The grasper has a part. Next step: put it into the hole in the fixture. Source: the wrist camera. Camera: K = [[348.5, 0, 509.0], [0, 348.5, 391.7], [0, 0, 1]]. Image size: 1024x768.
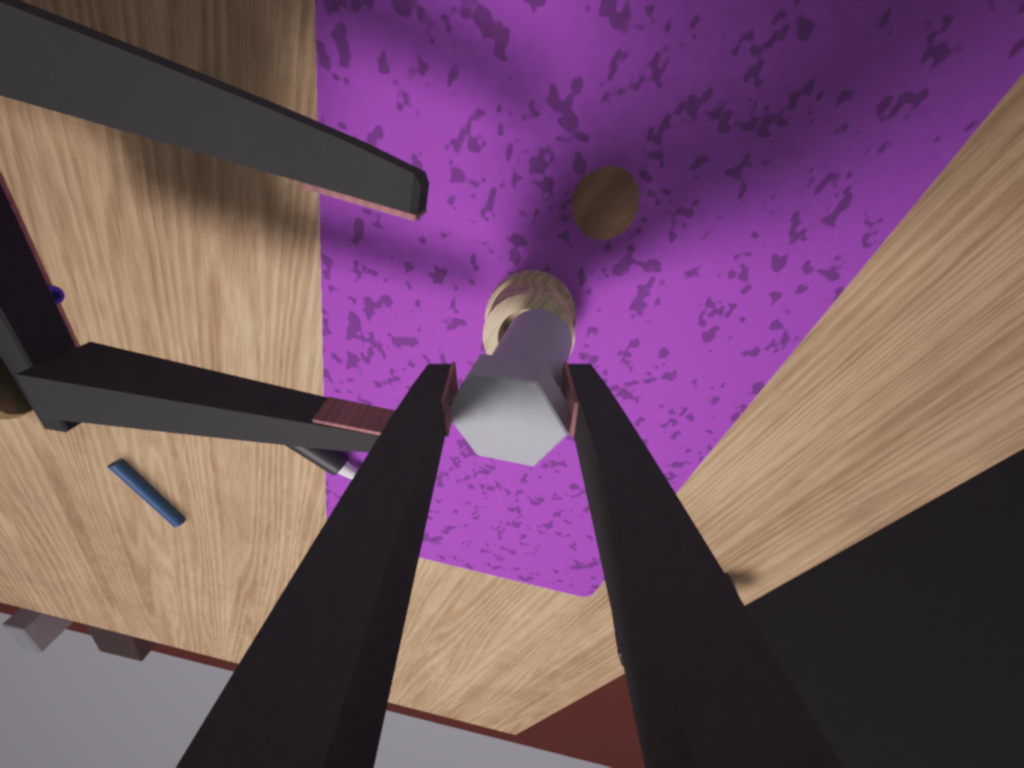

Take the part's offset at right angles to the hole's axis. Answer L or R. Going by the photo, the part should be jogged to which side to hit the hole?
L
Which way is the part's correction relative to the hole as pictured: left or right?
Left
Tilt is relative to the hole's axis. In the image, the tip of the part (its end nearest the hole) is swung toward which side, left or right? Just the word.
right
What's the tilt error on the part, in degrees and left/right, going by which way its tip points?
10° right
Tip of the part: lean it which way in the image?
Left
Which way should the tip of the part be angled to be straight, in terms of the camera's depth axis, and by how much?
Away from the camera, 5°
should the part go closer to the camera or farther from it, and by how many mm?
farther from the camera, 8.2 mm
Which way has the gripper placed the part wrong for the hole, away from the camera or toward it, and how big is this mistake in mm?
Toward the camera, 8.2 mm.
